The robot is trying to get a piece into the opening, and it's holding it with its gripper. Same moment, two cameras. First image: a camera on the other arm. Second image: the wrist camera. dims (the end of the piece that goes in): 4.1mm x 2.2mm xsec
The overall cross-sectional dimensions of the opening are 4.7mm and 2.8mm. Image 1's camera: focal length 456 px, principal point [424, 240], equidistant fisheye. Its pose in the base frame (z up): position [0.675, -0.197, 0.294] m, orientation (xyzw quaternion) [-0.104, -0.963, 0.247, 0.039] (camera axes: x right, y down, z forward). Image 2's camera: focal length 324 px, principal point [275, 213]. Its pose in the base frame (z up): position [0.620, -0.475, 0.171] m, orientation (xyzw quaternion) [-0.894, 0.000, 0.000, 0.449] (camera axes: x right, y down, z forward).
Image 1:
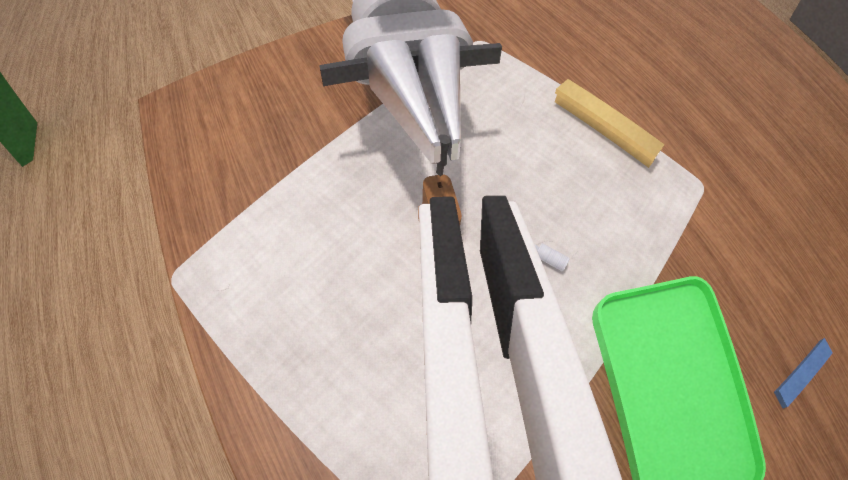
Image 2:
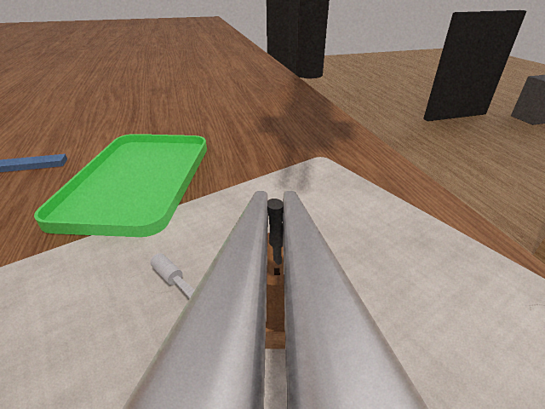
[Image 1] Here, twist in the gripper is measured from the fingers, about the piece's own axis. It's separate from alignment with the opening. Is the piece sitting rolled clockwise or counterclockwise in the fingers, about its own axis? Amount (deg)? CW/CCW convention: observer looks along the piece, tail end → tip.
Can't tell exactly from this view: somewhere between 3° counterclockwise and 39° counterclockwise. A closer look or another angle would help.

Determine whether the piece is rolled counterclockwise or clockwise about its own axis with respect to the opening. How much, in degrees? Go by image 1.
Unclear from this view: somewhere between 26° counterclockwise and 63° counterclockwise. I'd look again from closer, or from another side.

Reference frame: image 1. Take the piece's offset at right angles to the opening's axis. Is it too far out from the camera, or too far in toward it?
Too far out from the camera, 2 mm.

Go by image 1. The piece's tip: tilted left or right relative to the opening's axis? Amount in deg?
left, 2°
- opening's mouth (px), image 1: [439, 185]
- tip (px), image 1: [439, 173]
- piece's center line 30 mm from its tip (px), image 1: [443, 142]
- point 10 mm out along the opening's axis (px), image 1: [440, 175]
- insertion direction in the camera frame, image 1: [-0.02, 0.48, 0.87]
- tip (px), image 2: [277, 261]
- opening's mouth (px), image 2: [277, 271]
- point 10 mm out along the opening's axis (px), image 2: [277, 256]
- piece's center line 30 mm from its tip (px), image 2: [275, 210]
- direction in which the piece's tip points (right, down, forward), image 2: [0.04, 0.80, 0.60]
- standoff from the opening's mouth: 9 mm
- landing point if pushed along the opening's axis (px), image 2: [277, 275]
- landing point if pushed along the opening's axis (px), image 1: [438, 182]
